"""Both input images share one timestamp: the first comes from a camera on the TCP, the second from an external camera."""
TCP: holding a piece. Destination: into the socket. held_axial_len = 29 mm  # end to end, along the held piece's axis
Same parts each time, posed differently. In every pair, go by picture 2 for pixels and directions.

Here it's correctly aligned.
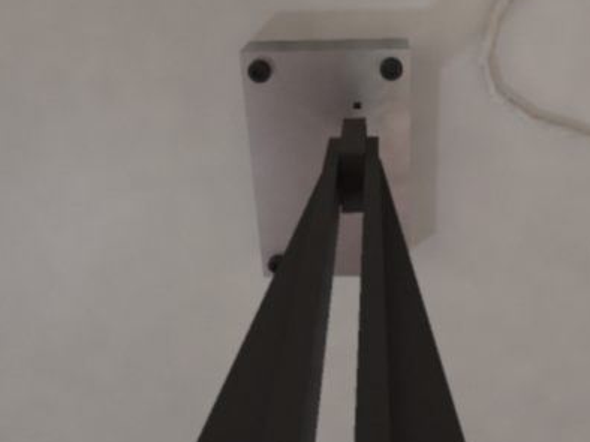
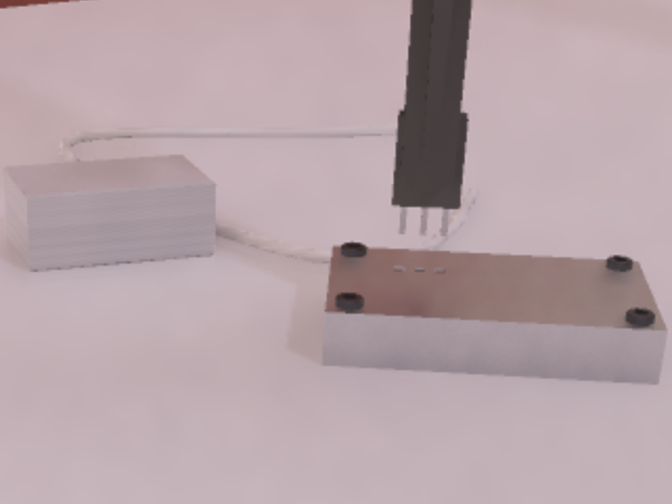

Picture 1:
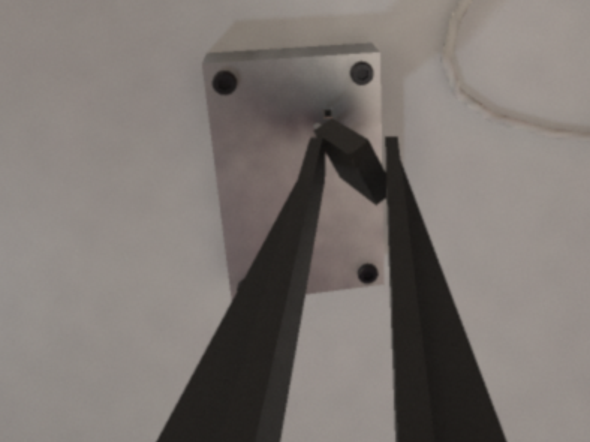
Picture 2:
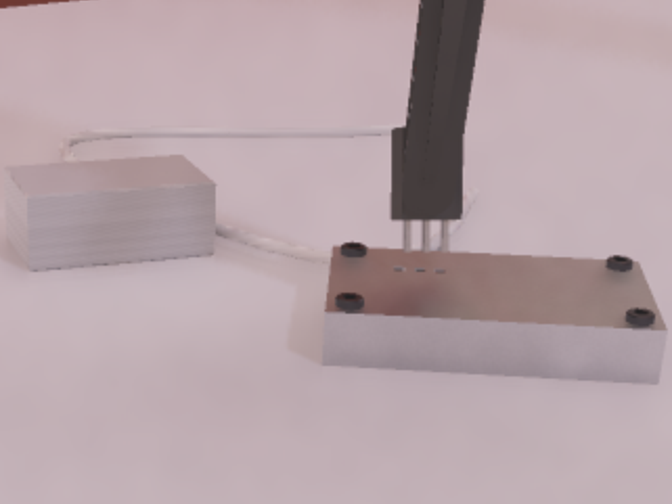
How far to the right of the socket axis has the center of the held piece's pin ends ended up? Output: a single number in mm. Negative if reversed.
+1.1
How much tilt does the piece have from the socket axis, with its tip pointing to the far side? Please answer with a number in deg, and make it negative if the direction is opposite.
-17
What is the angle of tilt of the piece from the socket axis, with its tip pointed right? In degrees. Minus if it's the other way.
+4
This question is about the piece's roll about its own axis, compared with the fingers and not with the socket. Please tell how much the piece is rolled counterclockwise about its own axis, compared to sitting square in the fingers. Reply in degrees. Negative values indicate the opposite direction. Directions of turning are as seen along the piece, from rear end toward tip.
+26
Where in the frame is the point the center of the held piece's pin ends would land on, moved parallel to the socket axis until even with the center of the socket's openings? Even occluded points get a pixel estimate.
[423, 272]
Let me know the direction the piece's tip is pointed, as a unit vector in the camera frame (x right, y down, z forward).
[0.01, 0.98, 0.19]
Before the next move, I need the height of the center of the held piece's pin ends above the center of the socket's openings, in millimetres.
5.3 mm

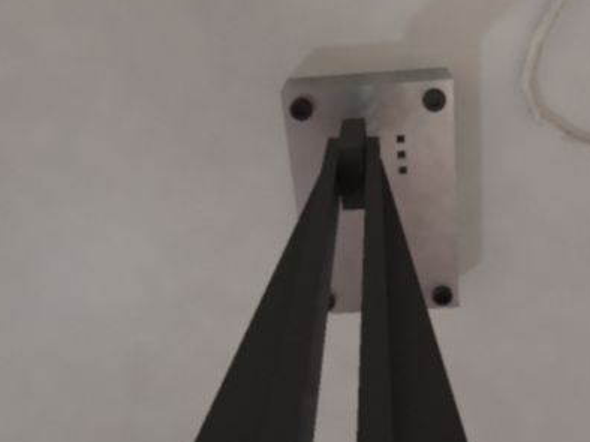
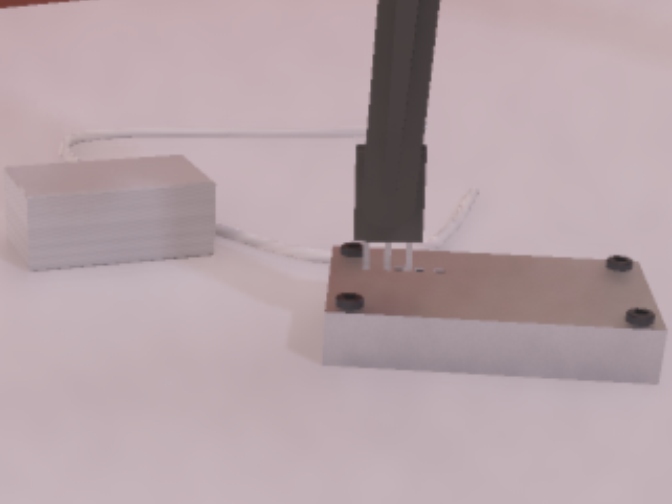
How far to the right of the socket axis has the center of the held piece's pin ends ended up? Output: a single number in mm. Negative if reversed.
-7.9
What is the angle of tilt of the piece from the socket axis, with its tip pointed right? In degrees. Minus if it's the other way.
+2
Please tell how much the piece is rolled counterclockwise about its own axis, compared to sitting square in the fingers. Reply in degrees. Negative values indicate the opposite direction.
+3
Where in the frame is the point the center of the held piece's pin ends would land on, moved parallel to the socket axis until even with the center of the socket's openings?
[386, 284]
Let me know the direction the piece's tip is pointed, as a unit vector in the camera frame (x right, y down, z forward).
[0.02, 0.88, 0.48]
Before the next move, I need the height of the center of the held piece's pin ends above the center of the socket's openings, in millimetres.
3.9 mm
